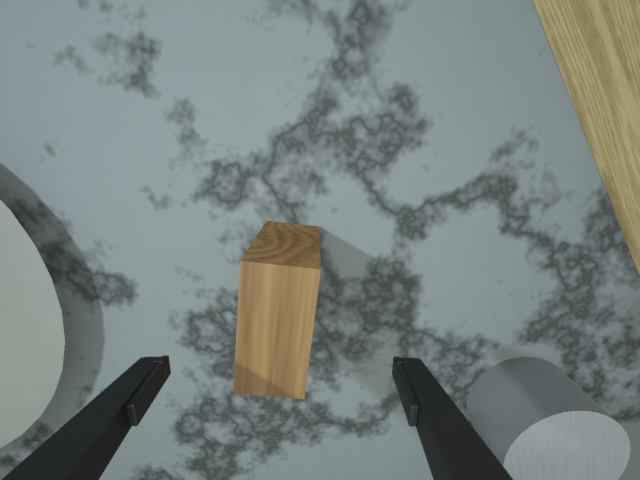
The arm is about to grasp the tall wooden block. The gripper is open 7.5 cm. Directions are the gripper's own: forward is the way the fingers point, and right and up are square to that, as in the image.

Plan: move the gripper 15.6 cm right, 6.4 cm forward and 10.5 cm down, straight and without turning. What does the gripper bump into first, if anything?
The tall wooden block

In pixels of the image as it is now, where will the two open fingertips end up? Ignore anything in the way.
(488, 445) and (609, 446)

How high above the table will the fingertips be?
1.5 cm
